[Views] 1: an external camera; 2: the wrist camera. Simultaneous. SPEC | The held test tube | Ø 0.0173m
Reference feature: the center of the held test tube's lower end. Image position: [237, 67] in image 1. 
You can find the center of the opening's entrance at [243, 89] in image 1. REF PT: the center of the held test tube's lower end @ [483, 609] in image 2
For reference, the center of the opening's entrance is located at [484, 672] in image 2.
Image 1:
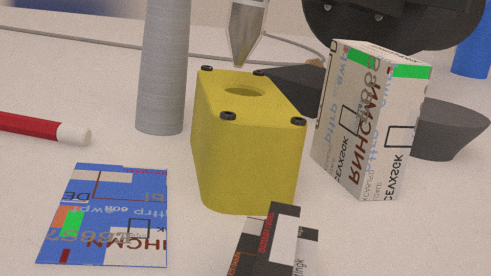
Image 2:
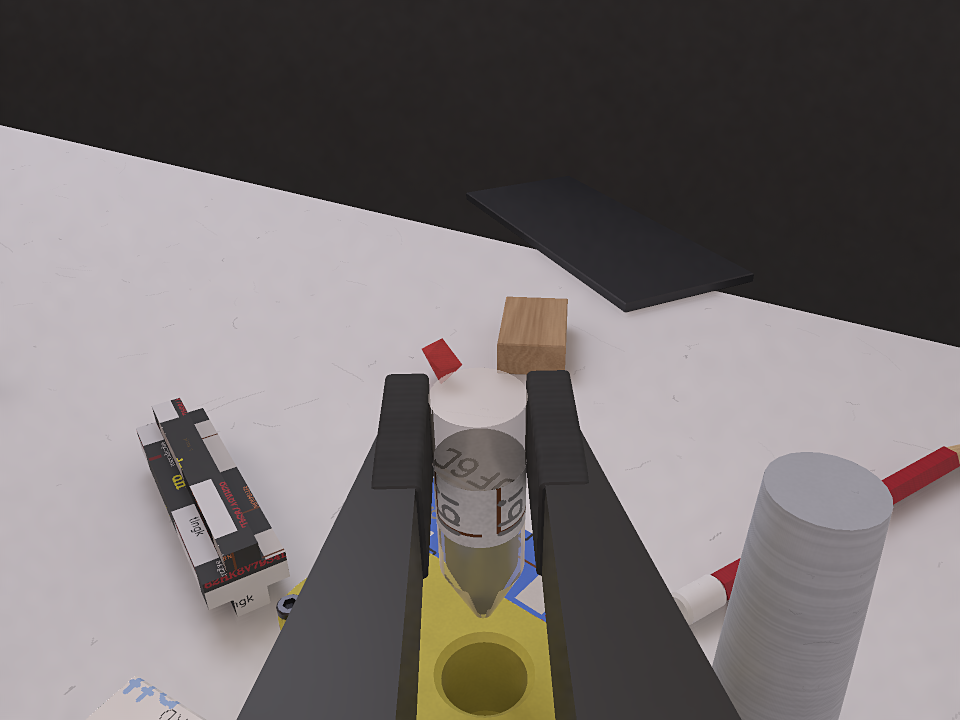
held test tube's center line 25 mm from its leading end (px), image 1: [247, 12]
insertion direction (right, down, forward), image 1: [-0.13, 0.93, 0.33]
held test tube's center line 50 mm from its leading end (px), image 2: [478, 427]
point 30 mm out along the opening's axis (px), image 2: [482, 570]
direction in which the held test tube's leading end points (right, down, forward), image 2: [0.02, 0.83, 0.56]
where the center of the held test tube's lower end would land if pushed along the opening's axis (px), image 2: [483, 646]
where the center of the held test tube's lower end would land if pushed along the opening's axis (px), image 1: [234, 91]

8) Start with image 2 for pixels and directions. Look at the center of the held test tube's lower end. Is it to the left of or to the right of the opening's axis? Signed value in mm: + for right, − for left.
0

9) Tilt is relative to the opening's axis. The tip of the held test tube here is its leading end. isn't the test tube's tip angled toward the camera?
no

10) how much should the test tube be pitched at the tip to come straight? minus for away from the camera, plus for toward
+4°

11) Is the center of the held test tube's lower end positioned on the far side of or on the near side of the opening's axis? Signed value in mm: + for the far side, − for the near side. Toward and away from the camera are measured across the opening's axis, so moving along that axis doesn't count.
7

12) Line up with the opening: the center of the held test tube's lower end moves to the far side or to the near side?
near side

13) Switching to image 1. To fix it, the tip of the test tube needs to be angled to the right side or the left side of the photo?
It needs to be angled to the right side.

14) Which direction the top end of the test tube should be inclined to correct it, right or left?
It should be inclined to the left.
